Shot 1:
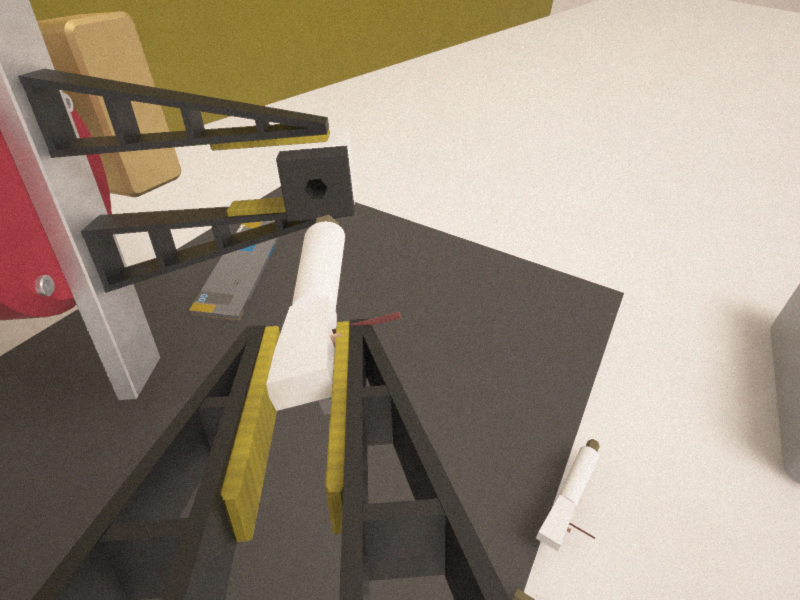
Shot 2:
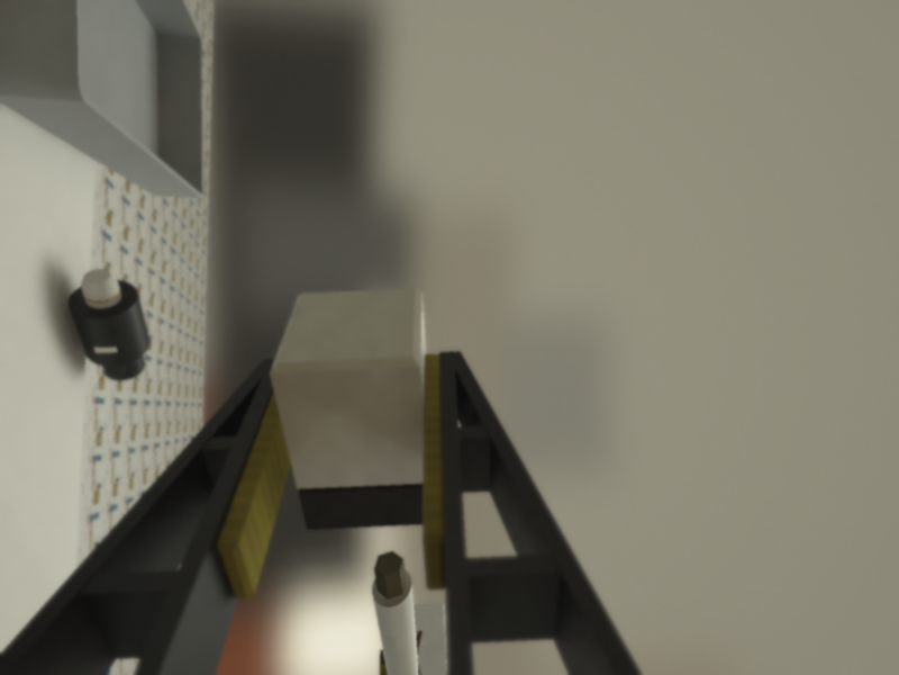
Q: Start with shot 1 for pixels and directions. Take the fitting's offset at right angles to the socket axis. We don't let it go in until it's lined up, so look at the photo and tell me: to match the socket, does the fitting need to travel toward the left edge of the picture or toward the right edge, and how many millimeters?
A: Toward the left edge, 3.3 mm
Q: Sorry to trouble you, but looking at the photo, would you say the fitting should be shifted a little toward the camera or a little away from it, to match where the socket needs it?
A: away
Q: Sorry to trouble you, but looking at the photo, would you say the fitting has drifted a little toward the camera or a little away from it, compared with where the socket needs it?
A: toward
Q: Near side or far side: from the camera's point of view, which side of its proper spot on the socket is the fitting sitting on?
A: Near side
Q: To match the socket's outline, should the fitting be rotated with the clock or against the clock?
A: with
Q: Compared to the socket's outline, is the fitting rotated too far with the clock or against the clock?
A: against
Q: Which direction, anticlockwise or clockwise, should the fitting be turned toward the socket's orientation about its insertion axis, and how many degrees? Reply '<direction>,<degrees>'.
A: clockwise,12
